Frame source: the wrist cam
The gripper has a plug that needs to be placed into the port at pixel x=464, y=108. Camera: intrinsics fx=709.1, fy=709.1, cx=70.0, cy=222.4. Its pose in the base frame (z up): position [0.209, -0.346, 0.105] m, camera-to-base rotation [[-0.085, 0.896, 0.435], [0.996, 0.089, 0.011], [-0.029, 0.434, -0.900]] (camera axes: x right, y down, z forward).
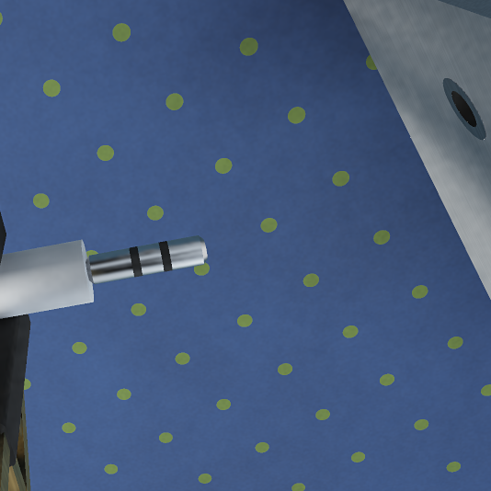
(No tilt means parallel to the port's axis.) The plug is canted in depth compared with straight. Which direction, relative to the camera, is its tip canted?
Away from the camera

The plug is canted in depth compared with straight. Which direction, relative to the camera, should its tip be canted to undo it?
Toward the camera

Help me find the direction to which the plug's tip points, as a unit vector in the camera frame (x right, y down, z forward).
[0.98, -0.19, -0.09]

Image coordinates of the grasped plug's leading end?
[205, 249]

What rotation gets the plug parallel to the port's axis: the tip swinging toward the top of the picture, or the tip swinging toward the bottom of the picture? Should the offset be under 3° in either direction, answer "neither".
up

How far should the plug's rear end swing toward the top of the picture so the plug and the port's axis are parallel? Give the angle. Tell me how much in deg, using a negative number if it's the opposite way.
-18

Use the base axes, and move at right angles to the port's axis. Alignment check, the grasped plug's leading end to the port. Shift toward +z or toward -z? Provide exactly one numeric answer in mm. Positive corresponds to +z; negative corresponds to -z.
+8.8

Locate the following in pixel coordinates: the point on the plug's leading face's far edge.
[204, 248]

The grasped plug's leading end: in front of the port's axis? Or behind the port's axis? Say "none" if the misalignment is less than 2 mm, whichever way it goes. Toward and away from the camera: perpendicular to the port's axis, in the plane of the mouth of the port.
behind

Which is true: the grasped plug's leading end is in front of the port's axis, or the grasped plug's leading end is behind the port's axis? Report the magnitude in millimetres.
9.9 mm behind

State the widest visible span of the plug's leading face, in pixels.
21

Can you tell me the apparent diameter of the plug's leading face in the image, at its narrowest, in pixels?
2

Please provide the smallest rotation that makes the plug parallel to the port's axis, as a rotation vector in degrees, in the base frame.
[1, 1, 22]

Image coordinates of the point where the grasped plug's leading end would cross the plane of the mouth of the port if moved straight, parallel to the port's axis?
[441, 119]

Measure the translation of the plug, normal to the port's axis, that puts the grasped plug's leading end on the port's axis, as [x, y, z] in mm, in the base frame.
[-3.6, -2.9, 8.8]

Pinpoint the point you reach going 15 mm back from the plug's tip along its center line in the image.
[79, 272]
